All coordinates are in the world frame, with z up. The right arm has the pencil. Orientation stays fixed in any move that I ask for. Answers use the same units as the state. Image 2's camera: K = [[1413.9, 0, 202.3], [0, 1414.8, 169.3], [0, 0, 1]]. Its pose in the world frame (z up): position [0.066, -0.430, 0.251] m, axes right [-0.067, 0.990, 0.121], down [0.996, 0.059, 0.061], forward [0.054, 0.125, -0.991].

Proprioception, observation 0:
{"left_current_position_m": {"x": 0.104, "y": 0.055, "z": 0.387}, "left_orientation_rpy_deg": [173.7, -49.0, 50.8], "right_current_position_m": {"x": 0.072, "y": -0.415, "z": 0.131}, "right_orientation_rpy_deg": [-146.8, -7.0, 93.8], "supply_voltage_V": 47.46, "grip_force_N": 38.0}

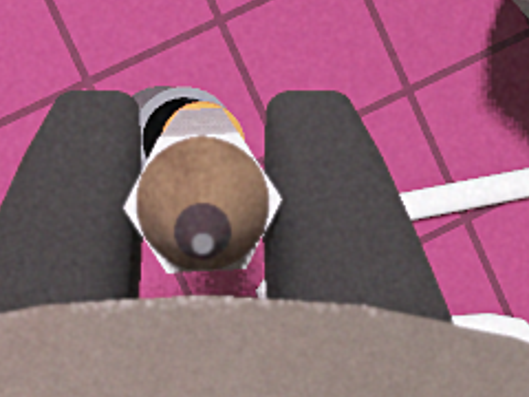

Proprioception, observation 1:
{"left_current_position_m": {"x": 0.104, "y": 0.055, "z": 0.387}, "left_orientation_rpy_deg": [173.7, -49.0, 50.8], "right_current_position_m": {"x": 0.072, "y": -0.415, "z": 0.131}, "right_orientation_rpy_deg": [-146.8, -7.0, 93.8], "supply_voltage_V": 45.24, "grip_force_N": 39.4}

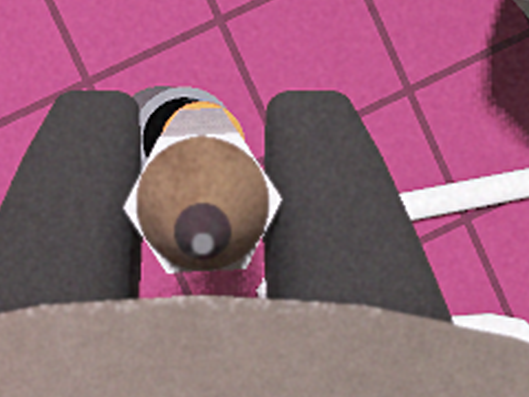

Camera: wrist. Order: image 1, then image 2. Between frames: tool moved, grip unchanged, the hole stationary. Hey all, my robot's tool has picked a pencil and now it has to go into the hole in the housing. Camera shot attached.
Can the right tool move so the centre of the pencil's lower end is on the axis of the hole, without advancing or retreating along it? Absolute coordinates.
{"x": 0.073, "y": -0.416, "z": 0.131}
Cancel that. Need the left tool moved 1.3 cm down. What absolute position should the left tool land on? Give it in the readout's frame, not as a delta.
{"x": 0.104, "y": 0.055, "z": 0.374}
